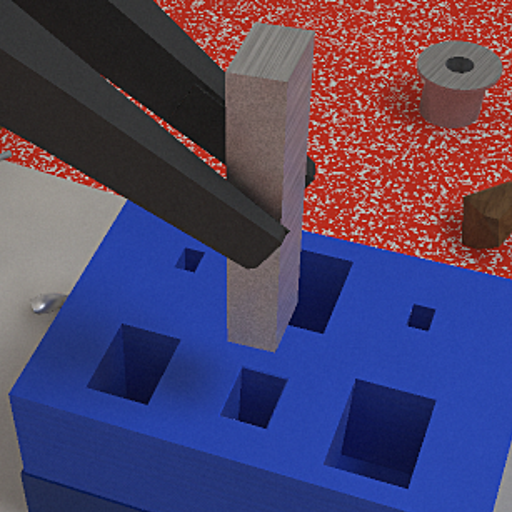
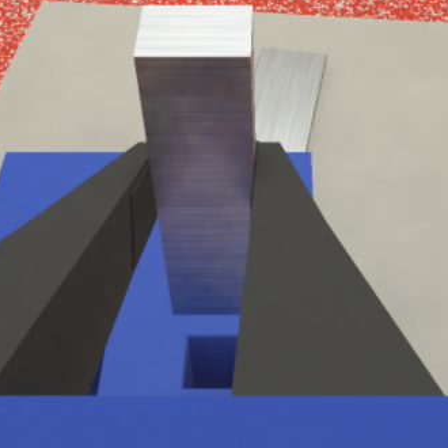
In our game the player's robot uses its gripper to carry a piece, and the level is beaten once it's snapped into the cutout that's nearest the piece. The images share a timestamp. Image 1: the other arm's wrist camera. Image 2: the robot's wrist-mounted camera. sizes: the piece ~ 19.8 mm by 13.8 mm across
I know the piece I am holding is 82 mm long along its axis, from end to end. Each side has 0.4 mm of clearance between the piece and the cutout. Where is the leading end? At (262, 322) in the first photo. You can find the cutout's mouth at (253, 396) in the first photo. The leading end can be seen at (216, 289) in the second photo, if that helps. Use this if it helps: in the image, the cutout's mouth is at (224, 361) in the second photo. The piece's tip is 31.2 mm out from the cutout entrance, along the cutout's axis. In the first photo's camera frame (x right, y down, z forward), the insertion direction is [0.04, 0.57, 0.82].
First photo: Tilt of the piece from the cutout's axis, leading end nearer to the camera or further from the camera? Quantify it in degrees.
1 deg nearer
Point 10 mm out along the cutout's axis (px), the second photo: (223, 340)
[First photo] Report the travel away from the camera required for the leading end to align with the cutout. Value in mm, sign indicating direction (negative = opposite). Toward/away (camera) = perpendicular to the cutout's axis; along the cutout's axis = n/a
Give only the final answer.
-0.5
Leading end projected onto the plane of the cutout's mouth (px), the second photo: (222, 359)
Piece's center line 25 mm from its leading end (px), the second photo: (211, 225)
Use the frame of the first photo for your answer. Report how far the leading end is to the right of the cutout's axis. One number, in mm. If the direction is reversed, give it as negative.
0.7
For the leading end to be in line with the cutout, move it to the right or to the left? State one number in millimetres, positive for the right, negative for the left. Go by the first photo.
-0.7
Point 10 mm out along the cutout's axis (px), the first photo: (255, 374)
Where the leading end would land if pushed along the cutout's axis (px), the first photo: (256, 395)
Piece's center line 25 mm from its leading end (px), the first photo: (264, 253)
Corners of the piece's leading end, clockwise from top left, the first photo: (250, 293), (297, 303), (275, 352), (227, 341)
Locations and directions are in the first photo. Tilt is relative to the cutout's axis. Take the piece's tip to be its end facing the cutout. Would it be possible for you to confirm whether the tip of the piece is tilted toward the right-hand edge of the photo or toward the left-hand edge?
It is tilted toward the right-hand edge.
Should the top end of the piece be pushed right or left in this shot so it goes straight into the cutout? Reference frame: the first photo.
Right.
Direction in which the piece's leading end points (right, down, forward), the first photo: [0.08, 0.58, 0.81]
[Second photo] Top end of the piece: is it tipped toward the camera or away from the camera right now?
toward
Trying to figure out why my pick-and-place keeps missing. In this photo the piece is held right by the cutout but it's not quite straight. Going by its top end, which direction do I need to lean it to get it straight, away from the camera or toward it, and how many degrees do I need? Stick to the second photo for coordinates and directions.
Away from the camera, 2°
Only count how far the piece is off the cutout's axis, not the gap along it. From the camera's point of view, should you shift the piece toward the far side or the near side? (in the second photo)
The near side
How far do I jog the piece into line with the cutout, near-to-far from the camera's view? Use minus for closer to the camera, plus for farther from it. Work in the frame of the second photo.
-0.6 mm
